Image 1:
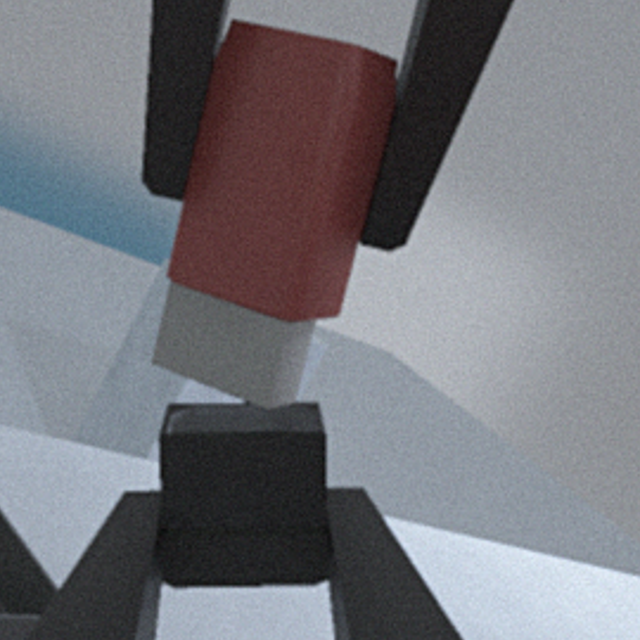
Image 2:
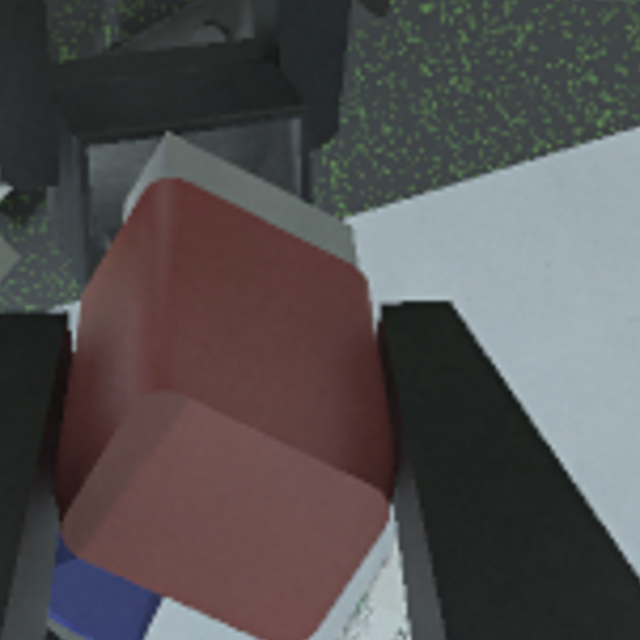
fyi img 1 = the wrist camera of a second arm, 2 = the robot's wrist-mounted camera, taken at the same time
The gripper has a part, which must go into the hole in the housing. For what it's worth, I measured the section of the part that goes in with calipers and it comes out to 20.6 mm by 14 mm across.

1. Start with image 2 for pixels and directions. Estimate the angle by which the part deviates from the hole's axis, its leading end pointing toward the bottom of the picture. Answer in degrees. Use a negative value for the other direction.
0
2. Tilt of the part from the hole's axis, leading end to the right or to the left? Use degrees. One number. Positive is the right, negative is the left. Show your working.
Leading end at (225, 236)
50 mm back along its center line: (225, 514)
If it were straight, that would be at (389, 494)
The difference has a component of 159.5 px to the left
At about 12.99 px/mm, that's 159.5 / 12.99 = 12.3 mm
Its back end leans asin(12.3 / 50) = 14° that way, so its leading end points to the right
Answer: 14
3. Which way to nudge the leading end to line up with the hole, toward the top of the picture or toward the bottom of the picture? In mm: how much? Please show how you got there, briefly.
Leading end at (225, 236), hole at (198, 201)
Gap along the axis ≈ 4.9 mm
Pushed straight in, it lands at (213, 217)
Its miss has a component of 17.2 px toward the bottom of the picture
Scale that way ≈ 9.23 px/mm
Offset = 17.2 / 9.23 = 1.9 mm
Answer: Up, 1.9 mm
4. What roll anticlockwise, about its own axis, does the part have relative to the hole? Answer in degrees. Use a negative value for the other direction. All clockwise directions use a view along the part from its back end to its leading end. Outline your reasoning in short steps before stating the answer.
Across its leading end, its midline runs from (132, 189) to (316, 281)
Matched to the hole, that would run from (120, 240) to (330, 231)
So it's rolled about 31° clockwise
Answer: -31
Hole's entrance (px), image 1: (242, 417)
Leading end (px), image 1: (232, 382)
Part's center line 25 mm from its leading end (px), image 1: (271, 220)
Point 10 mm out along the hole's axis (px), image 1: (241, 351)
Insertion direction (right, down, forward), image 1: [0.01, 0.98, 0.20]
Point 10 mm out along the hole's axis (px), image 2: (222, 240)
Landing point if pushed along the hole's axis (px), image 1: (233, 413)
